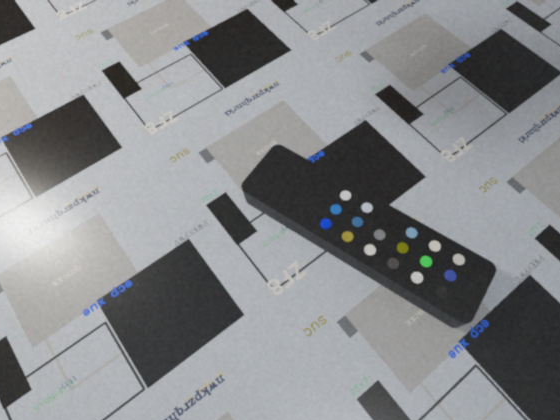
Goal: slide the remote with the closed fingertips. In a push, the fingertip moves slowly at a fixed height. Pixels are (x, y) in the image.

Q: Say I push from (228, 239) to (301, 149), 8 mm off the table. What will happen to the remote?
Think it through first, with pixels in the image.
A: In the image, it goes mostly up.
The center of mass is at (361, 230).
The push's line passes left of the center of mass.
Pushing up, left of the center of mass, turns it clockwise.
Answer: It slides, and turns clockwise by about 40° (seen from above).
